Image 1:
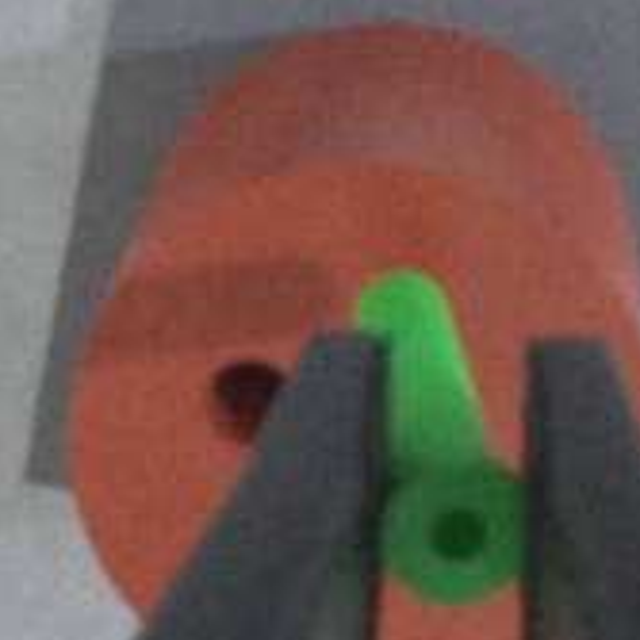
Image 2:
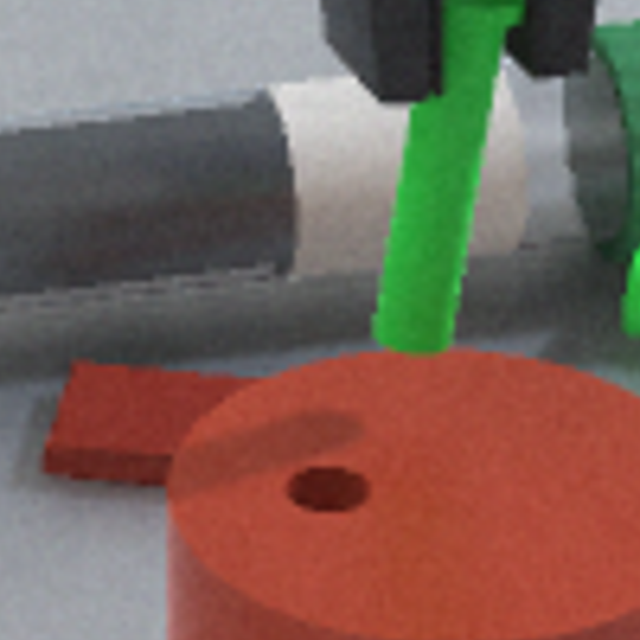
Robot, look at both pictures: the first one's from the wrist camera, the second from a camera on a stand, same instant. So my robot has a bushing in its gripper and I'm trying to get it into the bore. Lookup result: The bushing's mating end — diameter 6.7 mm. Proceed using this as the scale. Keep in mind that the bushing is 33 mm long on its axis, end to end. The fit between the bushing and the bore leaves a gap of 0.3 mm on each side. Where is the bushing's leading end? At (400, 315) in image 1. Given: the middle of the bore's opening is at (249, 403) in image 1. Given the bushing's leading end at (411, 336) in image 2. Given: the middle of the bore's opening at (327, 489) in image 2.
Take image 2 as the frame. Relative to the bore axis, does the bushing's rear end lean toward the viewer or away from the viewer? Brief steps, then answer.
If it were straight, the bushing would be seen about 59° from end-on
It's seen about 63° from end-on
Its rear end leans 63 - 59 = 4° away from the viewer, so its tip points toward the viewer
So: Away

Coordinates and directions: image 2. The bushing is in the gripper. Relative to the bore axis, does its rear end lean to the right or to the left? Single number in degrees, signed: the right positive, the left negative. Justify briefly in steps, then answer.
Tip at (411, 336)
30 mm back along its center line: (466, 19)
If it were straight, that would be at (420, 25)
The difference has a component of 46.0 px to the right
At about 12.1 px/mm, that's 46.0 / 12.1 = 3.8 mm
Its rear end leans asin(3.8 / 30) = 7° that way, so its tip points to the left
So: 7

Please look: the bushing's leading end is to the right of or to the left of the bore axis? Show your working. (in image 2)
Tip at (411, 336), bore at (327, 489)
Gap along the axis ≈ 6.7 mm
Pushed straight in, it lands at (409, 404)
Its miss has a component of 79.7 px to the right
Scale that way ≈ 11.86 px/mm
Offset = 79.7 / 11.86 = 6.7 mm
So: Right

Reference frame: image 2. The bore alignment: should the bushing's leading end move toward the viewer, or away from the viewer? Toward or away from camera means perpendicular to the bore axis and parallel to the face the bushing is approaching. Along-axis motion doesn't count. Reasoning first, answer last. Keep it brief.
Image 2: tip at (411, 336), bore at (327, 489)
Image 1: tip at (400, 315), bore at (249, 403)
Let g be the gap along the axis, d the offset away from image 2's camera, and s the offset to the right in image 2
s ≈ 6.7 mm
In image 2 it looks 13.2 mm out along the axis: 0.85 g + 0.53 d = 13.2
In image 1 it looks -8.5 mm out along the axis: 0.43 g - 0.89 d + 0.16 s = -8.5
Solving: g = 6.8 mm, d = 14.0 mm
So: Toward
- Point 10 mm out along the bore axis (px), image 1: (235, 462)
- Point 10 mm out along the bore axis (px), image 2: (330, 387)
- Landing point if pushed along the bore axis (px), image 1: (404, 280)
